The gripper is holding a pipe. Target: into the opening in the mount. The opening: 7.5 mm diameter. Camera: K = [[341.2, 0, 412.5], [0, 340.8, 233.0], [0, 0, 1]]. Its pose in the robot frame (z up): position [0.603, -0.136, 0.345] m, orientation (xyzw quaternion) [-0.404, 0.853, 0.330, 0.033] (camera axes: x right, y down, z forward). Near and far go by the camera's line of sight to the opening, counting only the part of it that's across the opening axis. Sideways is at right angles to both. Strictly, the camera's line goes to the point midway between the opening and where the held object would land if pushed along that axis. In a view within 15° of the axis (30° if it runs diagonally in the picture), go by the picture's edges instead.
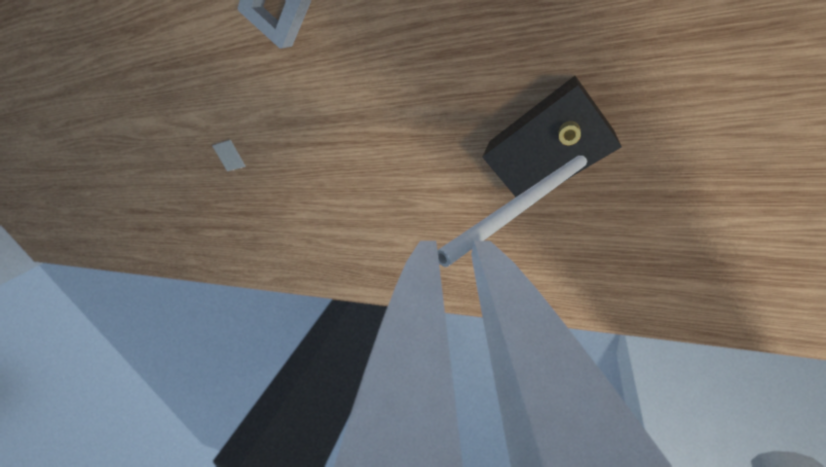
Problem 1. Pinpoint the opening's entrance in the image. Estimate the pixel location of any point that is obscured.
(569, 135)

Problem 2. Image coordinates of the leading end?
(580, 161)

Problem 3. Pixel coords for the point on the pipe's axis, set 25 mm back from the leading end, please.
(561, 174)

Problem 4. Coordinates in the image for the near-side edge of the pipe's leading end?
(580, 155)

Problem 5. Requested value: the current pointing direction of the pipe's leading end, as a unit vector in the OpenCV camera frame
[0.69, -0.41, 0.60]

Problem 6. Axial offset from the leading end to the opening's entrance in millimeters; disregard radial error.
46.1 mm

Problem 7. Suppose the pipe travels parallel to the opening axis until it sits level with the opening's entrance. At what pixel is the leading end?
(576, 136)

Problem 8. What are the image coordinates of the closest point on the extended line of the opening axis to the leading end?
(572, 161)

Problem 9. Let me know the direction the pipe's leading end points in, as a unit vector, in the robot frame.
[-0.30, -0.29, -0.91]

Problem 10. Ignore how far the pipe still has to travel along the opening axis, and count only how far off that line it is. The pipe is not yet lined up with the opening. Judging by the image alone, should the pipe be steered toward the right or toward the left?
Toward the left

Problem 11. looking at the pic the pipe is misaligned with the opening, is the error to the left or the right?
to the right

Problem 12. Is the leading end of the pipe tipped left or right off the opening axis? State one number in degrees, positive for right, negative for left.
23

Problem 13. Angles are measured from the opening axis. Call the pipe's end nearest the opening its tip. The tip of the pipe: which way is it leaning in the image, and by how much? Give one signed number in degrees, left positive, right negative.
-23°

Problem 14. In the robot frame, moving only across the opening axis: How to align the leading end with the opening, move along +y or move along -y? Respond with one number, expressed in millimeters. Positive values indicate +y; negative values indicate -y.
3.1

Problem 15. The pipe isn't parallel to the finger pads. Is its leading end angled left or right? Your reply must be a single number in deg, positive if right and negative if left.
44

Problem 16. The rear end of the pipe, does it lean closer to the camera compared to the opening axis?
yes

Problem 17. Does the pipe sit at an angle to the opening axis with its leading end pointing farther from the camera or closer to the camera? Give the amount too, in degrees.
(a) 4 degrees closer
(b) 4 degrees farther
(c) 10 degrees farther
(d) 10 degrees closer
c
